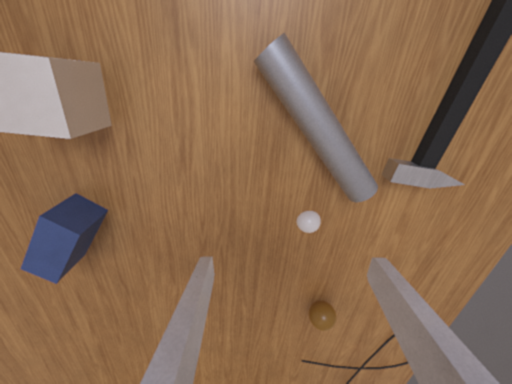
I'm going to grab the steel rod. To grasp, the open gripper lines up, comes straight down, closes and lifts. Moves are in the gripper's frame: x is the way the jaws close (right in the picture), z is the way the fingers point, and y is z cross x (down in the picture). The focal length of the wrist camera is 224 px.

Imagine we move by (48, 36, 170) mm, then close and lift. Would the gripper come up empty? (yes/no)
yes

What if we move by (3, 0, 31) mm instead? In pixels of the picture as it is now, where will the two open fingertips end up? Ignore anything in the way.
(230, 219) and (347, 220)

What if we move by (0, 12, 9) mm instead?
(219, 270) and (354, 271)

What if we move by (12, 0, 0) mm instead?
(246, 265) and (402, 266)

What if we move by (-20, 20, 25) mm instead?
(186, 257) and (300, 258)
